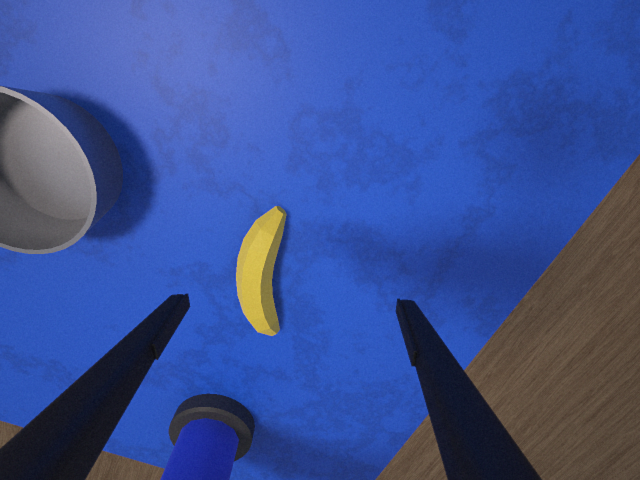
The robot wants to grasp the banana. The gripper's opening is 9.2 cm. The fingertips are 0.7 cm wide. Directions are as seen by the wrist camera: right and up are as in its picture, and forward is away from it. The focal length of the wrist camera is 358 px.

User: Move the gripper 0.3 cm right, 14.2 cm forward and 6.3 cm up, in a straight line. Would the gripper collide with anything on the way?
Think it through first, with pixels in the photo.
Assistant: Path of the gripper's tip: (292, 302) to (309, 197)
Height above the table: 14.8 cm to -0.8 cm
After 14.8 cm, a finger hits the table at (365, 197).
Answer: Yes
